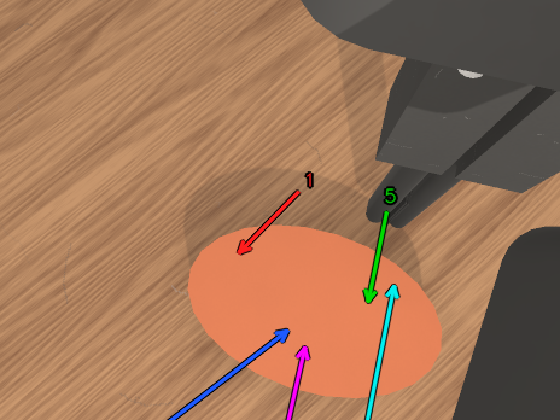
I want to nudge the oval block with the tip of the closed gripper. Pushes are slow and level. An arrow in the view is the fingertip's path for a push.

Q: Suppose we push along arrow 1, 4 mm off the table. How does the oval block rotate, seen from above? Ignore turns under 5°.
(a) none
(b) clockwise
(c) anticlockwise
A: c
